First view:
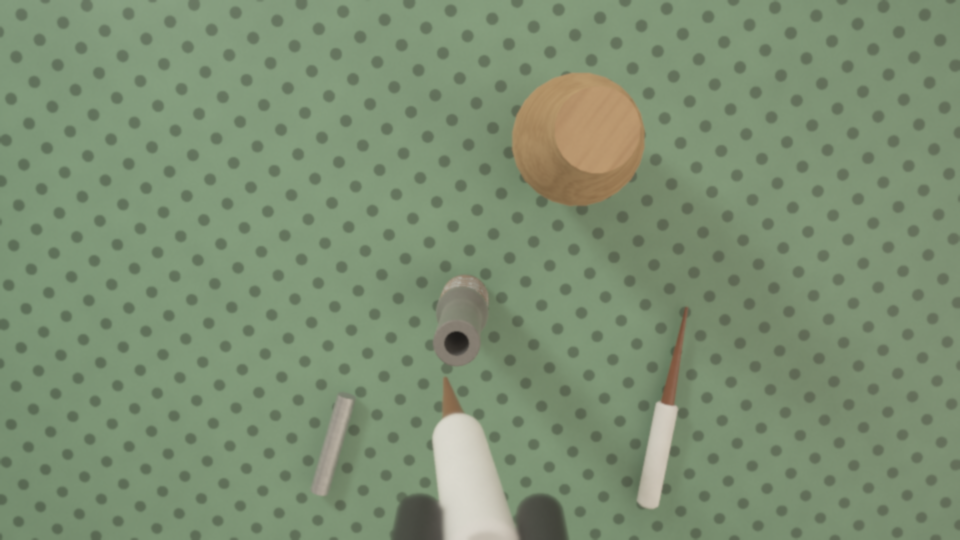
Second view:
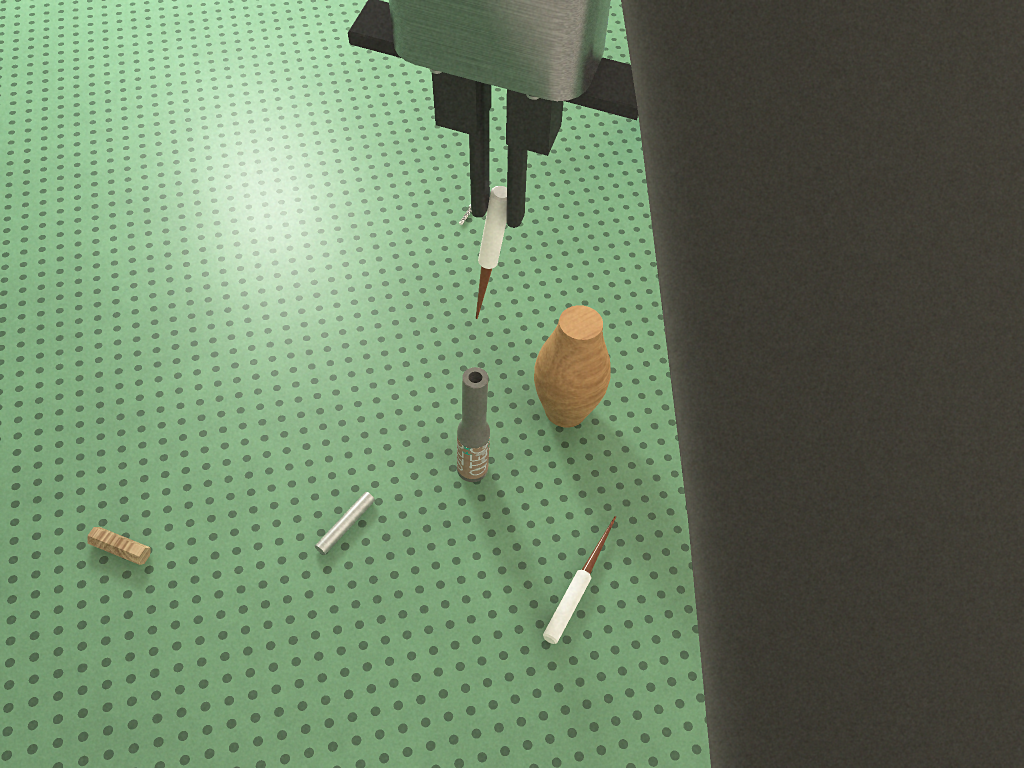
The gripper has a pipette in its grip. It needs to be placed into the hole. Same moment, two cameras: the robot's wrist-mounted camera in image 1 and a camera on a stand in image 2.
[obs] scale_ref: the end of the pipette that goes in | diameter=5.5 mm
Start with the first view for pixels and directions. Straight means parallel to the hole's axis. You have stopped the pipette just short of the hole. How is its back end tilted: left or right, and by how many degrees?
Right, 6°

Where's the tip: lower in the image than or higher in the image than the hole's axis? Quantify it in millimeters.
higher, 1.4 mm
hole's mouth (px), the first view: (456, 343)
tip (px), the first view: (445, 378)
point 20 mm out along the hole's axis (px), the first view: (453, 358)
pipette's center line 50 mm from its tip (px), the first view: (462, 454)
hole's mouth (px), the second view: (475, 377)
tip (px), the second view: (476, 318)
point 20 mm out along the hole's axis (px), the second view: (476, 354)
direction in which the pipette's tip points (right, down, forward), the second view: [-0.15, 0.55, 0.82]
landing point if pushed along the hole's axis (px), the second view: (474, 374)
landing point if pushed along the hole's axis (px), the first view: (453, 338)
